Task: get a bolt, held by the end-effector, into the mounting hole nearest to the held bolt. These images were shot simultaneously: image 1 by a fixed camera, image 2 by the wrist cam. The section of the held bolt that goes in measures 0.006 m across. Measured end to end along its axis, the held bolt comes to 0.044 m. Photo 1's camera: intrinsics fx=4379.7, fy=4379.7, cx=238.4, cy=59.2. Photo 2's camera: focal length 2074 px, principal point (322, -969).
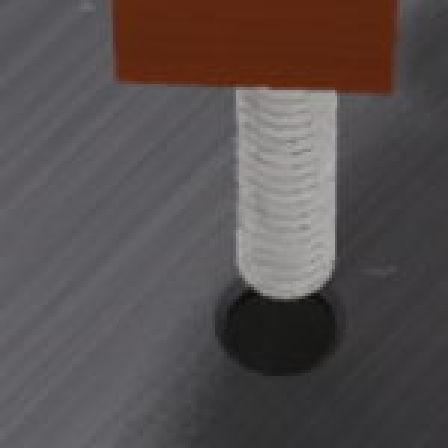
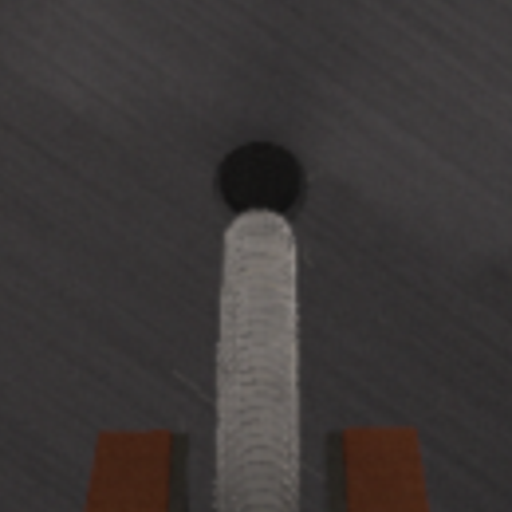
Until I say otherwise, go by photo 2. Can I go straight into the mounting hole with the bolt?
Yes. It's lined up and straight, so slide it straight in.
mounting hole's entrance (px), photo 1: (280, 320)
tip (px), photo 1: (285, 260)
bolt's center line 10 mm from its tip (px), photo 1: (285, 163)
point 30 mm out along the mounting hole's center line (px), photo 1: (280, 23)
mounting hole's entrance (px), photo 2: (260, 187)
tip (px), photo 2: (258, 242)
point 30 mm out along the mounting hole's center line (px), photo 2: (258, 452)
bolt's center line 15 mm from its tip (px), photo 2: (258, 373)
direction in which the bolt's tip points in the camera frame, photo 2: [-0.03, -0.07, 1.00]
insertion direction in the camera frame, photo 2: [-0.03, -0.07, 1.00]
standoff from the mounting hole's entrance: 0.7 cm
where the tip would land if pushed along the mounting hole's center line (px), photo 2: (259, 191)
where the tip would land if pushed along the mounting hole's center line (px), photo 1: (285, 321)
